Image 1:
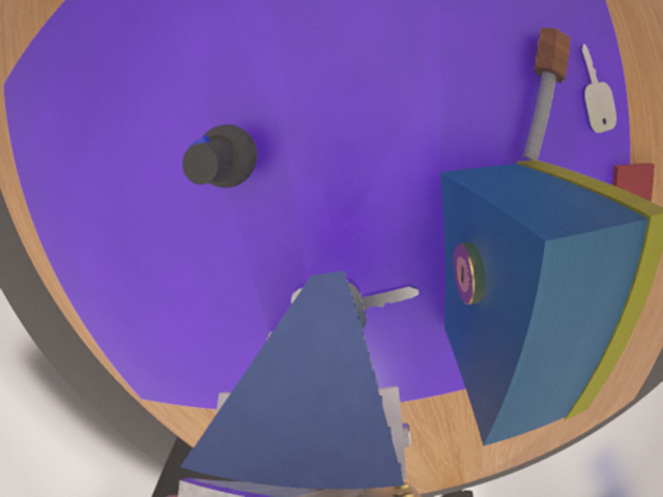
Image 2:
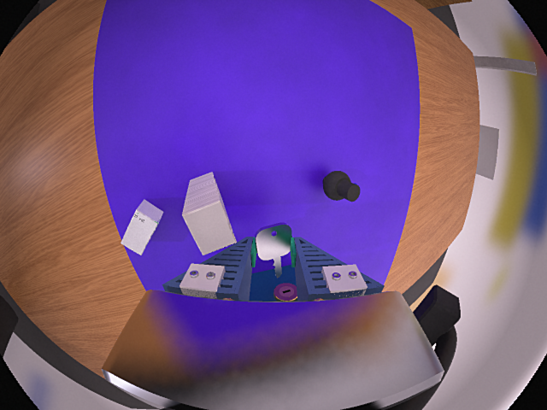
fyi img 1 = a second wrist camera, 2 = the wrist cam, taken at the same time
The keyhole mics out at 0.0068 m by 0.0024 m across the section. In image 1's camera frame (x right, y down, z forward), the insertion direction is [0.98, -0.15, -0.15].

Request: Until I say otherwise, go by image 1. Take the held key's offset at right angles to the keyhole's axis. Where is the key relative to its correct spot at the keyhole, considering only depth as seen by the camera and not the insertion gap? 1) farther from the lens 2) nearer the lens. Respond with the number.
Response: 1
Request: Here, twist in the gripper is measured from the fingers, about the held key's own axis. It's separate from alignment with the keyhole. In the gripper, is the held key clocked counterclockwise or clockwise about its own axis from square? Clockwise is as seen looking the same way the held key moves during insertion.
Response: counterclockwise
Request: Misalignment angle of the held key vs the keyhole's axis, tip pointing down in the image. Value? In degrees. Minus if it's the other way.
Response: -4
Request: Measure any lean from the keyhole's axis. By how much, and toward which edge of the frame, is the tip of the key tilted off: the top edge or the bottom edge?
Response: 4° toward the top edge
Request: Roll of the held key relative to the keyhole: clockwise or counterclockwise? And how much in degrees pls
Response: Unclear from this view: somewhere between 7° clockwise and 20° counterclockwise. A closer look or another angle would help.
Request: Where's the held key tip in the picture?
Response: [417, 290]
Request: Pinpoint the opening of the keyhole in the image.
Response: [462, 274]
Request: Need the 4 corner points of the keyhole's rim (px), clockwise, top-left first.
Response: [461, 264], [463, 267], [463, 284], [461, 280]
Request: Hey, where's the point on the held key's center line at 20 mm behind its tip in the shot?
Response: [364, 302]
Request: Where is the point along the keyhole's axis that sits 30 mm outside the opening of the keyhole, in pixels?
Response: [378, 288]
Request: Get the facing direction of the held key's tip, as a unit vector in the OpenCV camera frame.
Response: [0.95, -0.23, -0.19]
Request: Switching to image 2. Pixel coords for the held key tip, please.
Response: [277, 276]
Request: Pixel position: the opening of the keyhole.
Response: [286, 291]
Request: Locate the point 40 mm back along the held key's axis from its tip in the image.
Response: [273, 234]
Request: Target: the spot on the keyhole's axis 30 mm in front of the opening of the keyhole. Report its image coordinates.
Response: [288, 264]
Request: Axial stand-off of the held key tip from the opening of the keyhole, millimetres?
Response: 15.8 mm
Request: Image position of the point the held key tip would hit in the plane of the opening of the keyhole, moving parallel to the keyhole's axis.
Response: [277, 290]
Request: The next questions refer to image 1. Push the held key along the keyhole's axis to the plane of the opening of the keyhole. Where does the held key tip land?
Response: [458, 283]
